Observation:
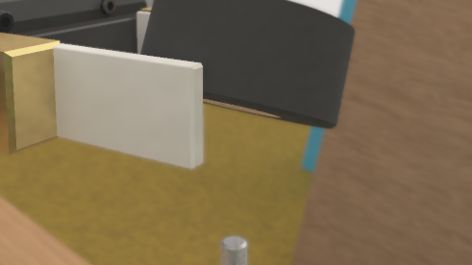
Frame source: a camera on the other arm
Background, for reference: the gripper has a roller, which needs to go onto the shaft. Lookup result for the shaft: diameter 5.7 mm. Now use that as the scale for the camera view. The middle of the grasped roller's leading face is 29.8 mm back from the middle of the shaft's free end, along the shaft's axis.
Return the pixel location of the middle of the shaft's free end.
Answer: [233, 241]
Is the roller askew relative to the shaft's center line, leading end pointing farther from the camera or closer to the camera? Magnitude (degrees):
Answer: Closer, 18°
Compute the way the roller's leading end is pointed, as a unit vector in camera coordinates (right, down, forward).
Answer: [-0.22, 0.96, -0.15]
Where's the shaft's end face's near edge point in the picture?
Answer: [233, 246]
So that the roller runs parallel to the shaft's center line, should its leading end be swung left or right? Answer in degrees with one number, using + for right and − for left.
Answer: 13
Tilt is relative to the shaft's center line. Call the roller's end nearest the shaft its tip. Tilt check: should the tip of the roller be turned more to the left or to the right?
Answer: right
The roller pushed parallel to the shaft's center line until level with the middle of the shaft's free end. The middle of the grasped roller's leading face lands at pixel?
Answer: [233, 243]
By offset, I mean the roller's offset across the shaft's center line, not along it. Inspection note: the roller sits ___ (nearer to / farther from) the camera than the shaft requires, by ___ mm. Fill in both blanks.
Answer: Nearer to, 1.3 mm
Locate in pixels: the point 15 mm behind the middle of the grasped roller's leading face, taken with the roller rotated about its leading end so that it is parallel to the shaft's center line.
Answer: [233, 34]
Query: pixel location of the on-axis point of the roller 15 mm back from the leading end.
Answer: [249, 36]
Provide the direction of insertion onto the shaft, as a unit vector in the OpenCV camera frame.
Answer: [0.00, 0.99, 0.16]
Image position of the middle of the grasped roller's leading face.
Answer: [233, 107]
